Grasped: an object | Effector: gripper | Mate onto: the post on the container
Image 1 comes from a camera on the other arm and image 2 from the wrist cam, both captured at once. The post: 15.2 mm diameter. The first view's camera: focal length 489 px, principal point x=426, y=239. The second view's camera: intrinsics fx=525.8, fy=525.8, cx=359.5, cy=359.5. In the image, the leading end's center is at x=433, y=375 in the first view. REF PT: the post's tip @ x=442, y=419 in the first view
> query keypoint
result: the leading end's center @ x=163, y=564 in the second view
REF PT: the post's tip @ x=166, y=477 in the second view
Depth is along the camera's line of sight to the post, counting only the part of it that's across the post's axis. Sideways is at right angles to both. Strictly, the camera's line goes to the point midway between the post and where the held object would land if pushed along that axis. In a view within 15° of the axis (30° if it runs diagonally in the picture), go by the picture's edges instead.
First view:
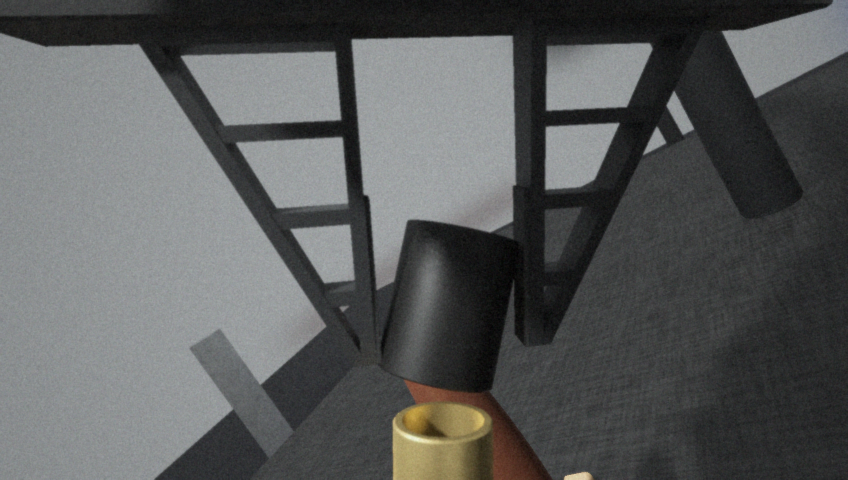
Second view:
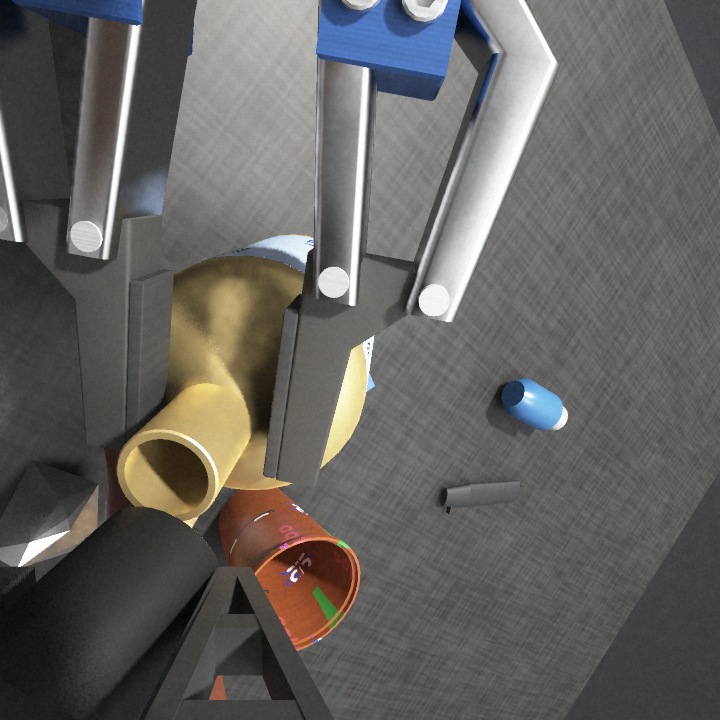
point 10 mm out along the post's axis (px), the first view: x=442, y=353
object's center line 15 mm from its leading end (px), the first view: x=451, y=291
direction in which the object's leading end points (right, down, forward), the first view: [-0.21, 0.98, -0.08]
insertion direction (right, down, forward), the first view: [0.01, 1.00, 0.04]
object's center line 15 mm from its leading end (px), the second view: x=87, y=651
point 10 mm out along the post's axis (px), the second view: x=133, y=518
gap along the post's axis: 3 mm
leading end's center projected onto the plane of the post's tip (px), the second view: x=171, y=552
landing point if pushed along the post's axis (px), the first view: x=434, y=389

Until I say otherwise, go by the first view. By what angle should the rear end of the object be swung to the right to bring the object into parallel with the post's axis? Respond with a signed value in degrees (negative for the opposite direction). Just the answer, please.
-13

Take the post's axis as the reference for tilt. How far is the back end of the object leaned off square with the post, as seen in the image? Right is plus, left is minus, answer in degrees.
13°

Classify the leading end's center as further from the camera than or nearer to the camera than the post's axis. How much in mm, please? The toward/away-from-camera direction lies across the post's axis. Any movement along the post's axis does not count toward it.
13 mm further

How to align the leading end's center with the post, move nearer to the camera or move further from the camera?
nearer

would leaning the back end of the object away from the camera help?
no

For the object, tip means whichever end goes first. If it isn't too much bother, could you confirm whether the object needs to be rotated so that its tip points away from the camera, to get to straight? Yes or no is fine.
Yes

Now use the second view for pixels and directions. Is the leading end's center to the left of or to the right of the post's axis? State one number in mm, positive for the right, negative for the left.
7
